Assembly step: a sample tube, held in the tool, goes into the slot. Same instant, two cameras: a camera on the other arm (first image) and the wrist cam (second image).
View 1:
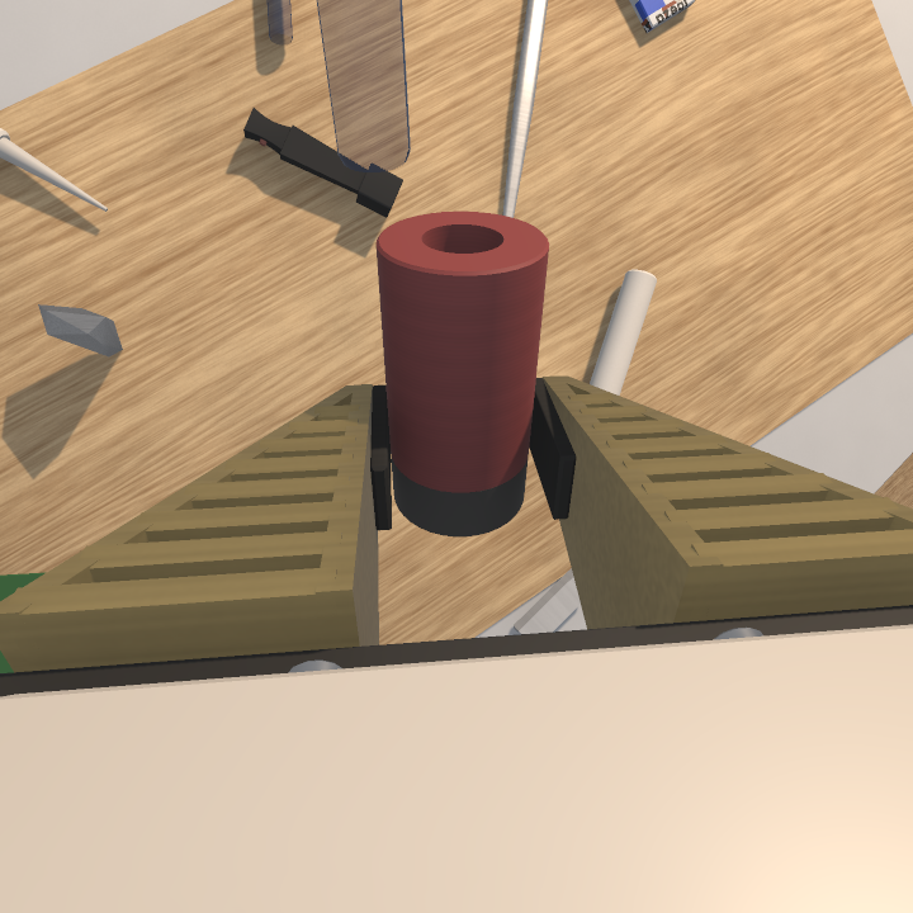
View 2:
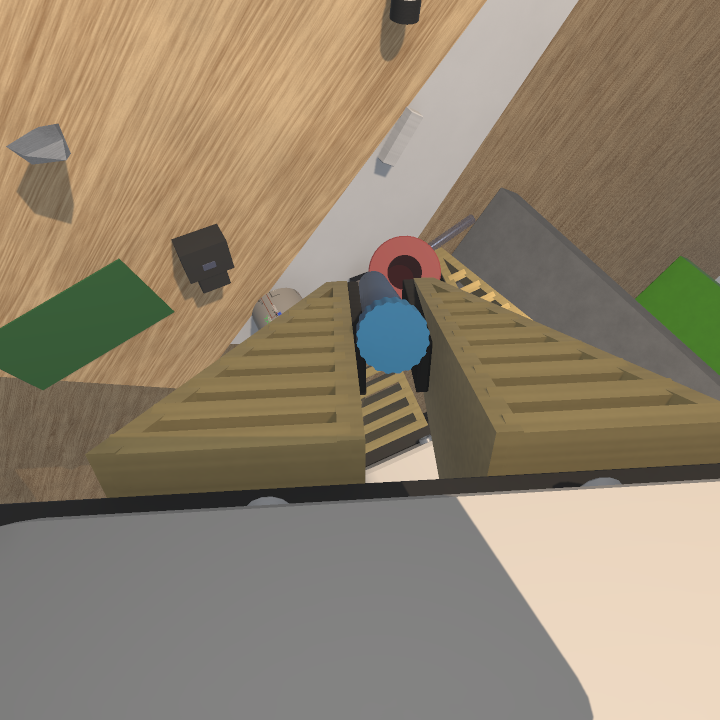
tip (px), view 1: (375, 158)
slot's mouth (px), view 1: (462, 238)
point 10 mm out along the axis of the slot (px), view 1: (463, 159)
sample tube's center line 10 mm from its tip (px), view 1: (366, 68)
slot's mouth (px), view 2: (404, 272)
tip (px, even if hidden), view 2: (373, 285)
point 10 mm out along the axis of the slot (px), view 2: (406, 269)
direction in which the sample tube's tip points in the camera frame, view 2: [-0.01, -0.24, 0.97]
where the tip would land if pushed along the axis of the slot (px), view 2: (373, 287)
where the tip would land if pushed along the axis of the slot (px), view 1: (380, 240)
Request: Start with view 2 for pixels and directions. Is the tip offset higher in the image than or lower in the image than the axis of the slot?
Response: lower
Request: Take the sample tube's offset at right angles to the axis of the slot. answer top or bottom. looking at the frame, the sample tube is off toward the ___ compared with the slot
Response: bottom
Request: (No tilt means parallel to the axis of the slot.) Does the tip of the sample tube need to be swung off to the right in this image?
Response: Yes.
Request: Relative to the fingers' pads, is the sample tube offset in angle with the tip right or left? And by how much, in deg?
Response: 2° right
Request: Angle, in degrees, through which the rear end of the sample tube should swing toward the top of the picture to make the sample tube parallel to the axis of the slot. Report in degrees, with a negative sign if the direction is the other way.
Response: +9
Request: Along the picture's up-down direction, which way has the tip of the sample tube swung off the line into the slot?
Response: Upward
